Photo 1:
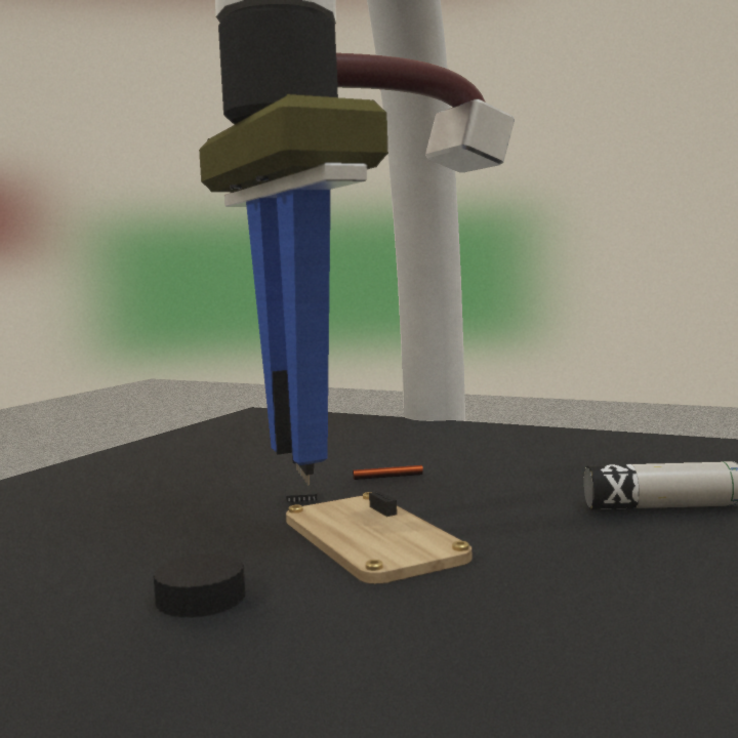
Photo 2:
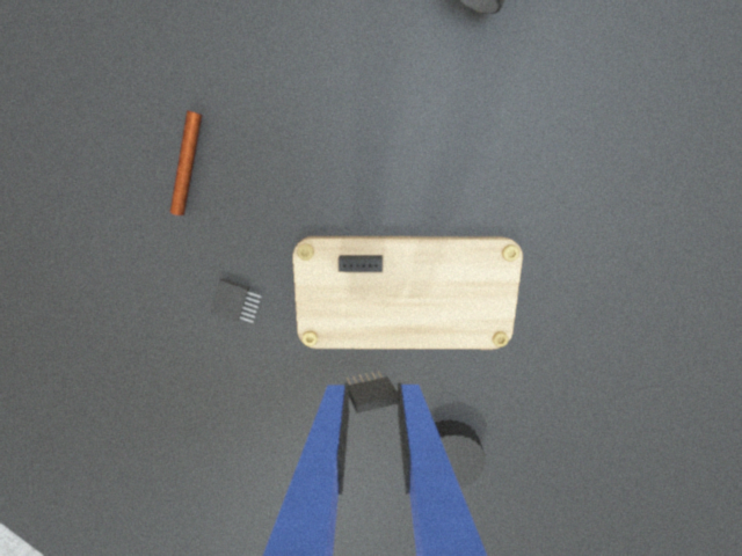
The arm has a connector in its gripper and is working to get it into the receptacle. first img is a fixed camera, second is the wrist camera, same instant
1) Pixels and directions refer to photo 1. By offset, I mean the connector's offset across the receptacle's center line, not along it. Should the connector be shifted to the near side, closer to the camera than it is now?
No

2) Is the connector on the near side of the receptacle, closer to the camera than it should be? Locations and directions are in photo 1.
Yes

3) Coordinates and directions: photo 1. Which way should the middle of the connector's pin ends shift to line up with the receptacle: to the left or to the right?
right

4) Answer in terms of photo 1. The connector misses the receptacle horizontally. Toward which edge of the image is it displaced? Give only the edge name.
left

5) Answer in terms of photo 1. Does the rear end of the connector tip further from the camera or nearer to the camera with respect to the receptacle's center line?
nearer

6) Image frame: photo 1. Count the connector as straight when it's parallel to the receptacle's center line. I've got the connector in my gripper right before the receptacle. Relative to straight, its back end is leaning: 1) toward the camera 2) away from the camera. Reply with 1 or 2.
1

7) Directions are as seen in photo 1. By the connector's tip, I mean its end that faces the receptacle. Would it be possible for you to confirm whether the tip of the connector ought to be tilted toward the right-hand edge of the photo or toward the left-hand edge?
It ought to be tilted toward the right-hand edge.

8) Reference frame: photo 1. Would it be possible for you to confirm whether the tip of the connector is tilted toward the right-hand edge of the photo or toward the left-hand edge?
It is tilted toward the left-hand edge.

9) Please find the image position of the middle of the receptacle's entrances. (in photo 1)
[382, 496]

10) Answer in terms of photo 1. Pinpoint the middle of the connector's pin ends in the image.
[302, 477]

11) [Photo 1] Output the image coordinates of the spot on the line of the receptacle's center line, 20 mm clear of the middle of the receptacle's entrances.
[381, 455]

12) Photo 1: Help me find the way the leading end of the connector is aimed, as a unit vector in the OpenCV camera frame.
[-0.05, 0.89, 0.44]

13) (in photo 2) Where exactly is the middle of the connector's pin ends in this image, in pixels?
[362, 375]

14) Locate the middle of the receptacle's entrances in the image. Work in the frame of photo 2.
[360, 266]

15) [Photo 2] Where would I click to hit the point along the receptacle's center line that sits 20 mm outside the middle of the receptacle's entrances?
[359, 282]

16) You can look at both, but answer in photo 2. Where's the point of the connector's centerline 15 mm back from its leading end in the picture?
[375, 398]

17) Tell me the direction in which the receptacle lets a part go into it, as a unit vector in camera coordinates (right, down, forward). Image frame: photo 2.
[0.00, -0.32, 0.95]

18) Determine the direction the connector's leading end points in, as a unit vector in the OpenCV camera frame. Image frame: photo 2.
[-0.32, -0.37, 0.87]

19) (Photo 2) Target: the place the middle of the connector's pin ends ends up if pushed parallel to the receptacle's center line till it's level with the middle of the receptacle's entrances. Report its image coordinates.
[363, 355]

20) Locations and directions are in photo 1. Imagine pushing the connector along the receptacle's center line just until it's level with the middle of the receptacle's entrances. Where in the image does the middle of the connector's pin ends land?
[304, 511]
